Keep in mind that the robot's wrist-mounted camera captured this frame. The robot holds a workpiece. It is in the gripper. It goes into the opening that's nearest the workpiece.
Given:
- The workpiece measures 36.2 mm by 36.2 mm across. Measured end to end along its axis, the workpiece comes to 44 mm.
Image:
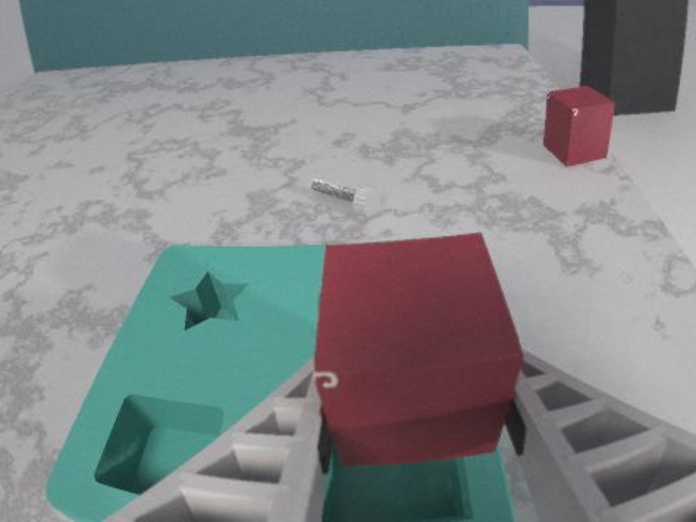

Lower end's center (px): (413, 403)
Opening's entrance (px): (388, 462)
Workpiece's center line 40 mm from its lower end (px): (411, 308)
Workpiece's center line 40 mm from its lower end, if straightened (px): (411, 308)
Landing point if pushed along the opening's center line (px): (414, 439)

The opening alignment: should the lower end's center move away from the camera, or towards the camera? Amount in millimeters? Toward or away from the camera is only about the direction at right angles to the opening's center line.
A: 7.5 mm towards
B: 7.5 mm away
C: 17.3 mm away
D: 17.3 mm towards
A

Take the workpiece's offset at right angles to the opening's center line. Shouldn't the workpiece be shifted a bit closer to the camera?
Yes

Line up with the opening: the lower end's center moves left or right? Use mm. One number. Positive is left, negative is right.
7.9

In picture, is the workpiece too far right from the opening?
Yes

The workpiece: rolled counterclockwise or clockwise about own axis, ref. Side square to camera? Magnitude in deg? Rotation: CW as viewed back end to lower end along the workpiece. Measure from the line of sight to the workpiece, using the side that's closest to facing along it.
Counterclockwise, 4°
